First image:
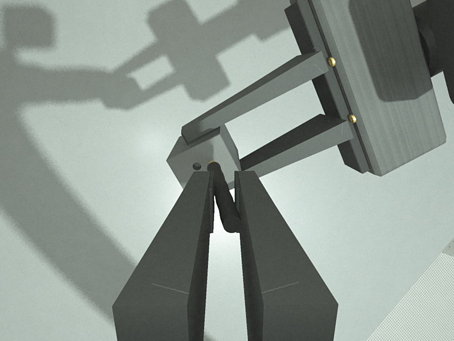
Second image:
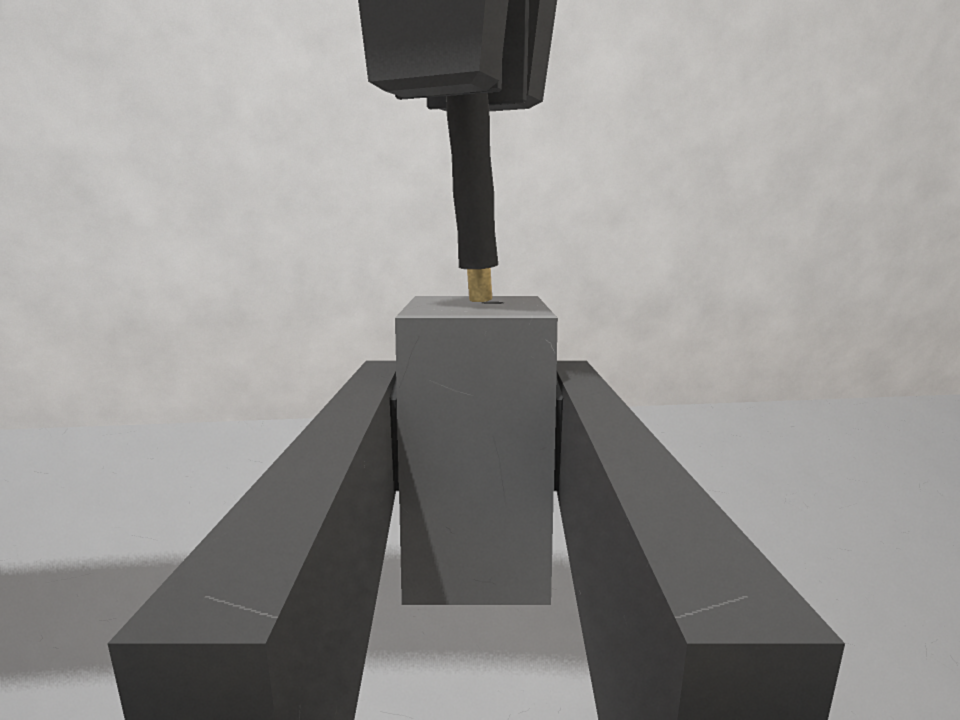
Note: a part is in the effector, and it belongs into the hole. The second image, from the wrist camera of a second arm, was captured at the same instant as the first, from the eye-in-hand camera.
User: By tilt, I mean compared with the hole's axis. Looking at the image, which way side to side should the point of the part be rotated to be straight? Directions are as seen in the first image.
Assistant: Right

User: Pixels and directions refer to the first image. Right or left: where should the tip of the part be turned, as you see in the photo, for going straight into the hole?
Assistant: right

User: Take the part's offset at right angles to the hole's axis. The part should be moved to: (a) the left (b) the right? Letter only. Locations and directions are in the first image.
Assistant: a

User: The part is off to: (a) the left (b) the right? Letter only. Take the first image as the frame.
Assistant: b

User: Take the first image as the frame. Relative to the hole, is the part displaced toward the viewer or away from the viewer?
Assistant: Toward the viewer

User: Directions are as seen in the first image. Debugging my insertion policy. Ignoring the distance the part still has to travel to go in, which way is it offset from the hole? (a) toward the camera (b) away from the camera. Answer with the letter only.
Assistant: a
